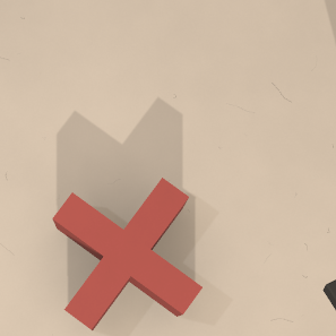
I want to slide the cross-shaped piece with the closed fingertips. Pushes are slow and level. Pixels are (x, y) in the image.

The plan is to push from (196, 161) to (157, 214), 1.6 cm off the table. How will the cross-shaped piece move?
It slides along with almost no turn.
